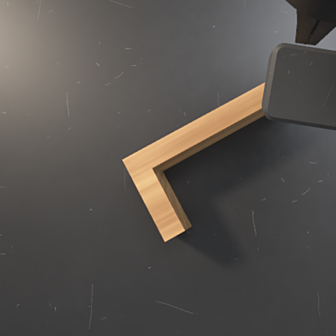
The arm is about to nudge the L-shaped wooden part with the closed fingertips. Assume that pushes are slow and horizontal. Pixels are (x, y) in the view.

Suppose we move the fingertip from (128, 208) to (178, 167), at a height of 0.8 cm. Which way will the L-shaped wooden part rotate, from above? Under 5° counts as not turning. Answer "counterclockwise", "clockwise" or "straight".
straight
